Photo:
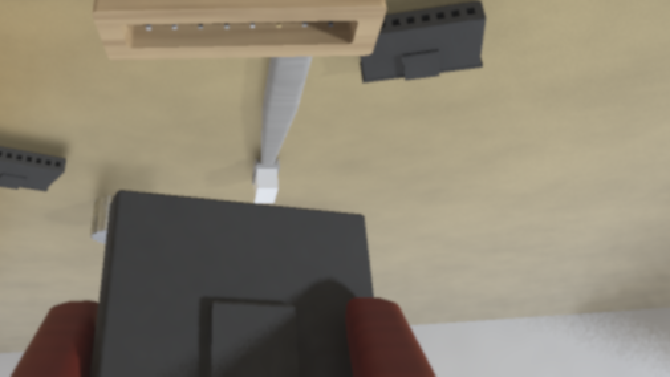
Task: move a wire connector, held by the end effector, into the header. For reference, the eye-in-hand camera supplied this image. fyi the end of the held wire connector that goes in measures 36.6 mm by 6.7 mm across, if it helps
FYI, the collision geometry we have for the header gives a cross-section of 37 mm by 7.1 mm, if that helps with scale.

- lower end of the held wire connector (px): [241, 208]
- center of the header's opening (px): [239, 34]
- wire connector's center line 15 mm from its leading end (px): [242, 325]
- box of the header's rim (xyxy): [120, 20, 359, 48]
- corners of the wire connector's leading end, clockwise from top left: [117, 188], [365, 213], [344, 225], [109, 203]
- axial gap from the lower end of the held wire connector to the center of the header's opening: 26 mm
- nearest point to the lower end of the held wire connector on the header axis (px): [242, 196]
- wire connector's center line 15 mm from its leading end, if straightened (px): [243, 325]
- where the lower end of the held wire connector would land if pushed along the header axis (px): [239, 52]
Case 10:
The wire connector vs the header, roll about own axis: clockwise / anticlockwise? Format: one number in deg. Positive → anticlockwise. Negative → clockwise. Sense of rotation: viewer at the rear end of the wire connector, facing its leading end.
-20
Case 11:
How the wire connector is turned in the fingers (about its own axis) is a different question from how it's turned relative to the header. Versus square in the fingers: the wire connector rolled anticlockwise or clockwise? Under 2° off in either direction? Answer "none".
clockwise
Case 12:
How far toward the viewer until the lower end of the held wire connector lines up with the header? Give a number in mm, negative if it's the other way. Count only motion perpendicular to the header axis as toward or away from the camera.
6
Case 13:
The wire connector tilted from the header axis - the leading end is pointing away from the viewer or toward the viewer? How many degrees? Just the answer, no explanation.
0°
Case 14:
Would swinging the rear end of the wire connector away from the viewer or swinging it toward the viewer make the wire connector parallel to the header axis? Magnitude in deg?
0°
